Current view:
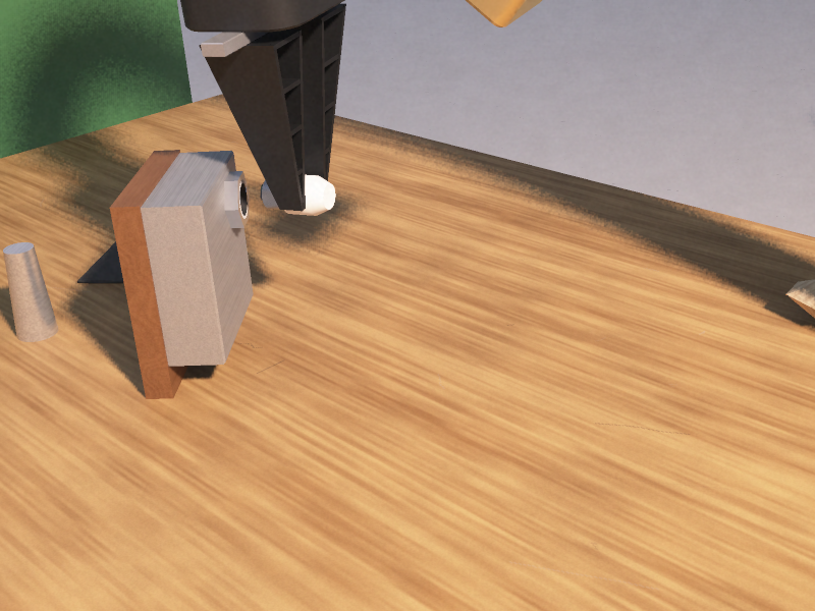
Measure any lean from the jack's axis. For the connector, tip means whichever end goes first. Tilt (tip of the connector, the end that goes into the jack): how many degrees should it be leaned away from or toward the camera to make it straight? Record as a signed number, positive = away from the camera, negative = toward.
-20°
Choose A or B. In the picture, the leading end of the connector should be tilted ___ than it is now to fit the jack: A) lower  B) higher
A
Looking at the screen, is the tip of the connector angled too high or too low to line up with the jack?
Too high
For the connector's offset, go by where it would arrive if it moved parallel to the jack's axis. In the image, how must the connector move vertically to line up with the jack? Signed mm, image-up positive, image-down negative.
-3 mm
